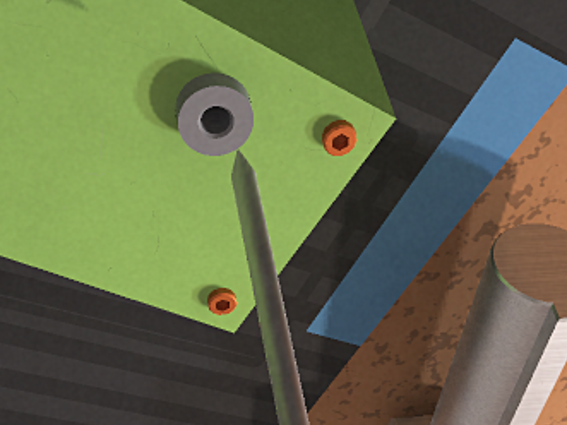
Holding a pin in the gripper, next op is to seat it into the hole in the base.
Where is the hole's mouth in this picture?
(216,122)
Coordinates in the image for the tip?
(238,151)
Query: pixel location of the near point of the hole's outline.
(212,108)
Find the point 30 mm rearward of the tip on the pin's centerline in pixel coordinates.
(278,345)
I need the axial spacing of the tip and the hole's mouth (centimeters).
0.9 cm
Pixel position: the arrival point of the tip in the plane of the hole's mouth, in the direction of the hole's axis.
(226,100)
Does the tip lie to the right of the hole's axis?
Yes
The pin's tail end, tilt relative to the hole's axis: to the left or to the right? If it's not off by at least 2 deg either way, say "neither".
neither
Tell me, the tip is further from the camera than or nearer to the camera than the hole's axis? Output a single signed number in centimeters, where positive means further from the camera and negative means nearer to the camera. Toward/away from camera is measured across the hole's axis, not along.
-0.3
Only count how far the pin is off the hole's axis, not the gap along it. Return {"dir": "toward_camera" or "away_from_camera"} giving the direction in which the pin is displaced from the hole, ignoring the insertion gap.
{"dir": "toward_camera"}
